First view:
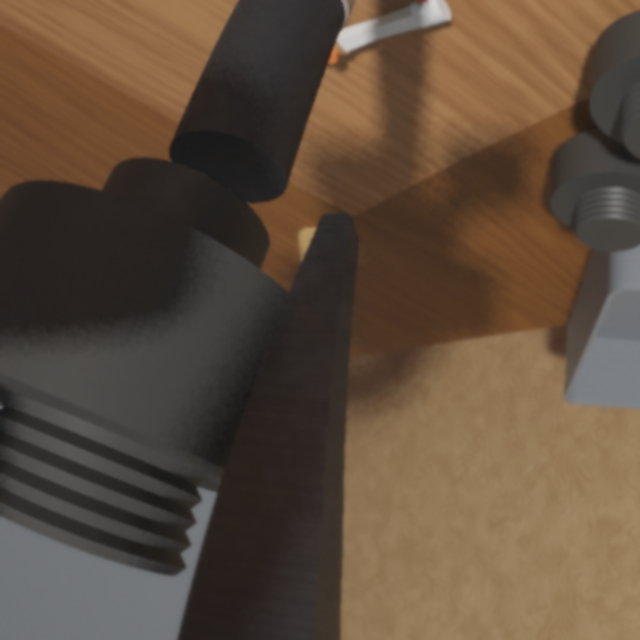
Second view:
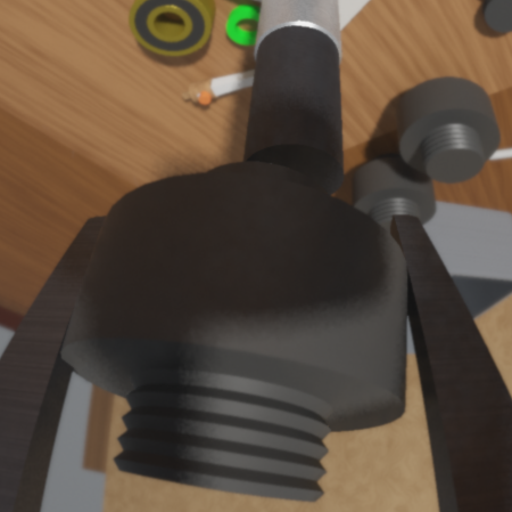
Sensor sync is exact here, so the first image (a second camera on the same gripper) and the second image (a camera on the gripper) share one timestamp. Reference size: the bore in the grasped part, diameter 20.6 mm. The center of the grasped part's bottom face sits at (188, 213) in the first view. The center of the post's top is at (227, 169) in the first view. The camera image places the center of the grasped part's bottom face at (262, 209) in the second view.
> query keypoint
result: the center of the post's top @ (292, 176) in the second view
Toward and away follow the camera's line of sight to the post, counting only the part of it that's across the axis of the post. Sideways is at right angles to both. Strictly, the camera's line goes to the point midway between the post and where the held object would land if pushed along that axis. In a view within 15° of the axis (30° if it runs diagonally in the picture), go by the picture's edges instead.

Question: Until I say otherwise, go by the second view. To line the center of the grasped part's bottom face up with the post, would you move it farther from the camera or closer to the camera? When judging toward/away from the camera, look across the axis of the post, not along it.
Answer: Closer
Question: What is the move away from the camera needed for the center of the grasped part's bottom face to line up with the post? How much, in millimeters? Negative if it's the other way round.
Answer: -2
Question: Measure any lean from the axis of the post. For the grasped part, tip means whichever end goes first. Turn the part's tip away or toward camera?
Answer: toward
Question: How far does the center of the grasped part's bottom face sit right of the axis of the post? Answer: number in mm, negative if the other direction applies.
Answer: -5
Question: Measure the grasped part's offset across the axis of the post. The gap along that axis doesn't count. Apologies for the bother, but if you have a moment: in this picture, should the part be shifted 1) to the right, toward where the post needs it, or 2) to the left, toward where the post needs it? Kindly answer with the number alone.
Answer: 1
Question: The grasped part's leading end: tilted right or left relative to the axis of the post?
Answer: Right
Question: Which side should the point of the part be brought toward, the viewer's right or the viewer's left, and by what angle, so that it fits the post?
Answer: The viewer's left, 4°
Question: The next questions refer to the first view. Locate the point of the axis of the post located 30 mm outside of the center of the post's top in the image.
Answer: (169, 366)
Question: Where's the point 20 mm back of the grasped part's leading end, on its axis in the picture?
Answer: (136, 337)
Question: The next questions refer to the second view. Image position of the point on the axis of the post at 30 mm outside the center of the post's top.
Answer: (285, 333)
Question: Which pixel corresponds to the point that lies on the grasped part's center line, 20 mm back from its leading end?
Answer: (244, 311)
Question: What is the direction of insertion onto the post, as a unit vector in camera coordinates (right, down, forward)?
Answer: [0.04, -0.90, 0.43]
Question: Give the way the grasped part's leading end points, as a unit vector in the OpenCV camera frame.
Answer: [0.11, -0.86, 0.50]
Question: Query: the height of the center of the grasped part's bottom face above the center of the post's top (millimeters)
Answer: 7
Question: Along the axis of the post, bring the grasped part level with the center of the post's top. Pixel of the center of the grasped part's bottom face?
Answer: (264, 179)
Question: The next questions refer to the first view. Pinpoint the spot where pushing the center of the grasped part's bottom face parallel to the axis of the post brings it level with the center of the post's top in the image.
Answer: (202, 174)
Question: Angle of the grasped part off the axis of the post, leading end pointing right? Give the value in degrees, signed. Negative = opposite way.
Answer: 6
